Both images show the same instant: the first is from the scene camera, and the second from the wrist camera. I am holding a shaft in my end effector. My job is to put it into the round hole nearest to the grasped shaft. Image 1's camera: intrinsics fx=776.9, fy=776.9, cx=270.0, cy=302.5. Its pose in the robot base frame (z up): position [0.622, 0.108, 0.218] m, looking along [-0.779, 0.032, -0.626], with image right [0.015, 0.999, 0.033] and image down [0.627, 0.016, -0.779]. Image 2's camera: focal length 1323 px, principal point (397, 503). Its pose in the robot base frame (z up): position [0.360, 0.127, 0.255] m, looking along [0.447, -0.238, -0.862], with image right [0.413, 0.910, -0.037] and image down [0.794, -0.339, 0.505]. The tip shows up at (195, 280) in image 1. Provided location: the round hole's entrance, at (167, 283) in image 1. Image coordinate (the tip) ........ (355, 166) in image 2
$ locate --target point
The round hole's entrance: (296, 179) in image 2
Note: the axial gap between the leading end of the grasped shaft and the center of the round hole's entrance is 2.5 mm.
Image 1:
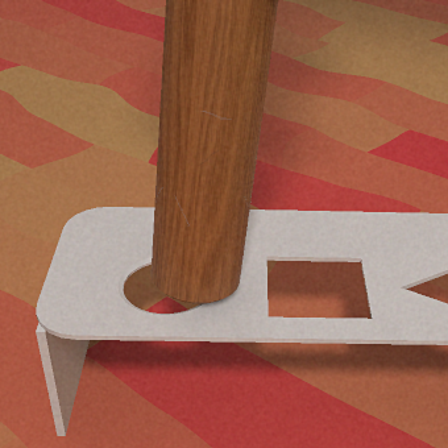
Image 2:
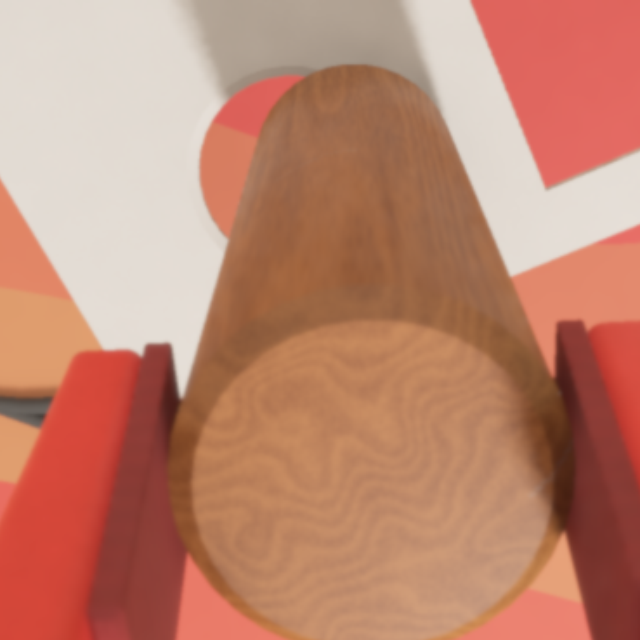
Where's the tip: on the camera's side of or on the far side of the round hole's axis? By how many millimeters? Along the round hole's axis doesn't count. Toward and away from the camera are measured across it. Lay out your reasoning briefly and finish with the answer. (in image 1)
Image 1: tip at (195, 280), round hole at (167, 283)
Image 2: tip at (355, 166), round hole at (296, 179)
Let g be the gap along the axis, d the offset away from image 1's camera, and s the offset to the right in image 1
s ≈ 9.5 mm
In image 1 it looks 0.5 mm out along the axis: 0.8 g + 0.61 d - 0.01 s = 0.5
In image 2 it looks -4.9 mm out along the axis: 0.31 g - 0.59 d - 0.74 s = -4.9
Solving: g = 2.5 mm, d = -2.3 mm
Final answer: Camera's side, 2.3 mm
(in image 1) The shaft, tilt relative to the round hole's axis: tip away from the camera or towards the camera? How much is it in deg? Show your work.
If it were straight, the shaft would be seen about 53° from end-on
It's seen about 55° from end-on
Its rear end leans 55 - 53 = 2° away from the camera, so its tip points towards the camera
Final answer: Towards, 2 degrees
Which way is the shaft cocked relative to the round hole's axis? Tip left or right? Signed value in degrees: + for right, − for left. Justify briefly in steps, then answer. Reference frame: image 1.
Tip at (195, 280)
50 mm back along its center line: (208, 148)
If it were straight, that would be at (190, 150)
The difference has a component of 17.4 px right
At about 3.26 px/mm, that's 17.4 / 3.26 = 5.3 mm
Its rear end leans asin(5.3 / 50) = 6° that way, so its tip points left
Final answer: -6
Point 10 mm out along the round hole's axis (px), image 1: (166, 260)
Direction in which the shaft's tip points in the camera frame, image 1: [-0.14, 0.80, 0.59]
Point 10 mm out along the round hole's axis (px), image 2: (289, 199)
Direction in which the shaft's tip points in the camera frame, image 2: [-0.04, -0.43, 0.90]
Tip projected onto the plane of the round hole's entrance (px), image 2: (356, 162)
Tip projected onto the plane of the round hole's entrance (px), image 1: (195, 286)
